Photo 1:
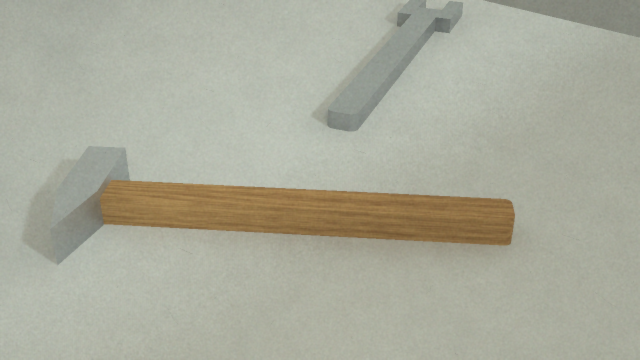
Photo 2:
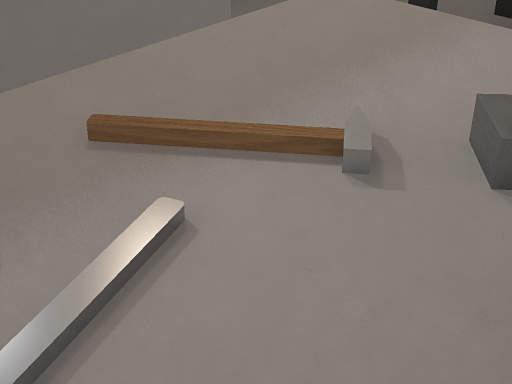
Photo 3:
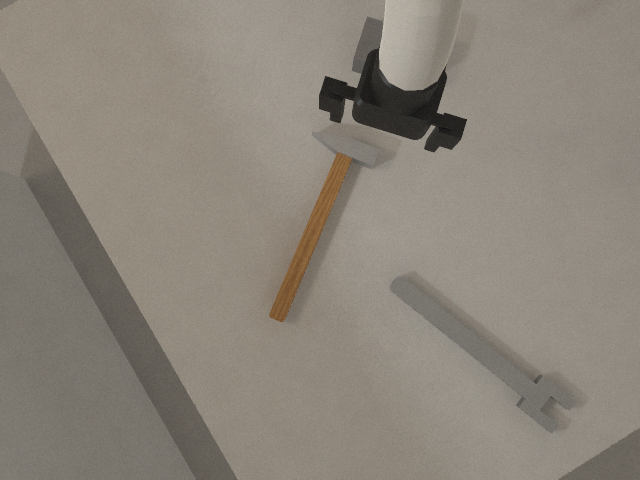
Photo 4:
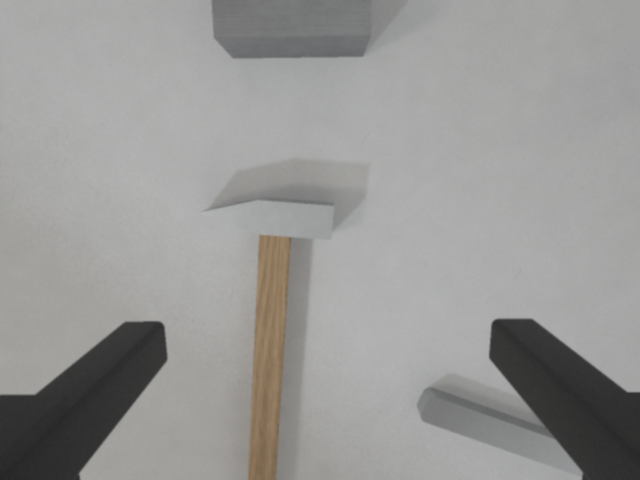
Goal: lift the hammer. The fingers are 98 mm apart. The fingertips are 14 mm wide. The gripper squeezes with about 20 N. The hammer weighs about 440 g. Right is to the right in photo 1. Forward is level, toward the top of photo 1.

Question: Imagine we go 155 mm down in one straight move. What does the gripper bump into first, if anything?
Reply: Nothing
